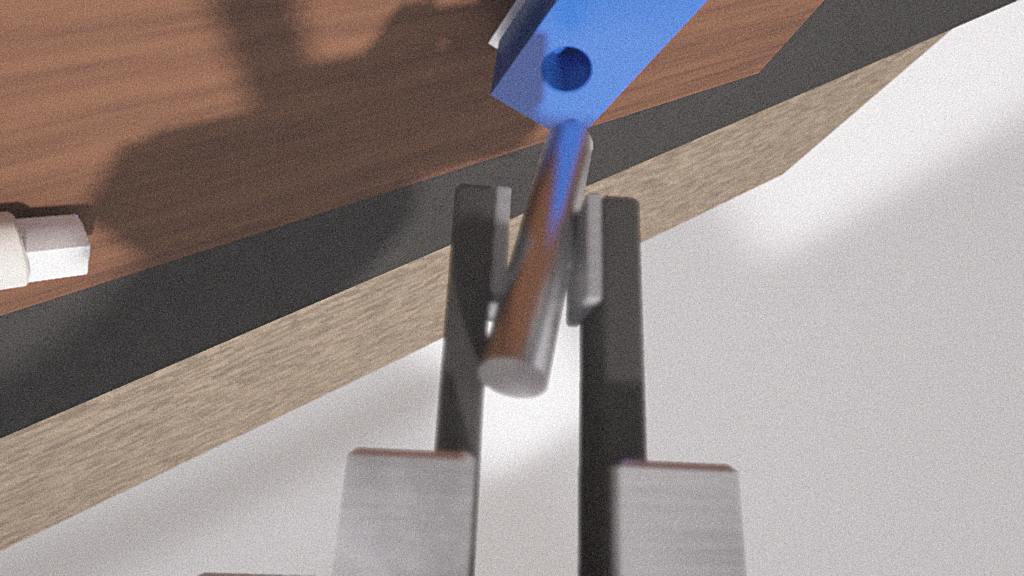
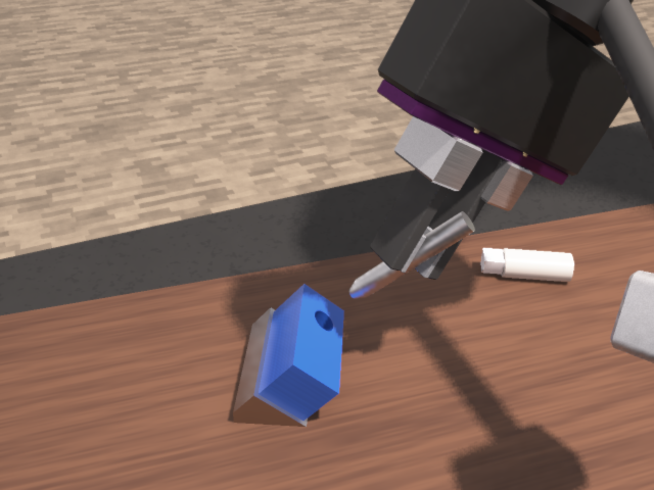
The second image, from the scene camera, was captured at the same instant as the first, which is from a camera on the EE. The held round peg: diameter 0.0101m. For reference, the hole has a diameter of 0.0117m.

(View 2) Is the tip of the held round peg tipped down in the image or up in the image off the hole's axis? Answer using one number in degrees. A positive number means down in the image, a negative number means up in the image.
-8
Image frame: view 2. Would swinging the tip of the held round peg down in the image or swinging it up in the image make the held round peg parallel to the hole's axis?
down
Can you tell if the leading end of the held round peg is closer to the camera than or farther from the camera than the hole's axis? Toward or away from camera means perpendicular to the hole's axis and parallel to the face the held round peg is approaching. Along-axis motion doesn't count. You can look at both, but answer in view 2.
closer
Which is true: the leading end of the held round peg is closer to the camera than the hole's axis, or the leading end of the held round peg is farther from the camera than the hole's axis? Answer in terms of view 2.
closer
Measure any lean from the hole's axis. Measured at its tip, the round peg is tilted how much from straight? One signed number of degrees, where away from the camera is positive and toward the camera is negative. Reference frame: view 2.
-4°
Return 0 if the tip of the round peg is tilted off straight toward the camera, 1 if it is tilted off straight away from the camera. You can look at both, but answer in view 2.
0
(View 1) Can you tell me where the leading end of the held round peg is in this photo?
(572, 129)
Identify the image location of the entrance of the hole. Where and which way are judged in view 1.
(566, 70)
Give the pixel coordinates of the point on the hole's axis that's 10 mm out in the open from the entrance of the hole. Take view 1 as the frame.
(566, 95)
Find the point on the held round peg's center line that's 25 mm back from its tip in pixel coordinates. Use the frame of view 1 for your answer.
(555, 201)
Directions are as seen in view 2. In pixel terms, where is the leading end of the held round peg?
(352, 293)
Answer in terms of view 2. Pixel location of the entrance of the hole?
(324, 320)
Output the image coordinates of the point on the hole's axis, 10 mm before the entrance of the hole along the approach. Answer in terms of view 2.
(338, 308)
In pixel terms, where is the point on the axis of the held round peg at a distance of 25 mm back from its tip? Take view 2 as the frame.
(394, 267)
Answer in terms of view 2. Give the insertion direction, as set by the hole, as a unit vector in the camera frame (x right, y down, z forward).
[-0.64, 0.60, 0.48]
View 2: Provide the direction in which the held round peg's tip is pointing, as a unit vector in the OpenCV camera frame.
[-0.75, 0.51, 0.42]
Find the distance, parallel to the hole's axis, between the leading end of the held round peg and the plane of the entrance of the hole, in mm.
22.0 mm
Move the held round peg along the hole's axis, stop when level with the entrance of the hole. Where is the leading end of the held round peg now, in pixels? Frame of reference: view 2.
(322, 319)
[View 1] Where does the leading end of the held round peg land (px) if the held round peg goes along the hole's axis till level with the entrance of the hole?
(572, 71)
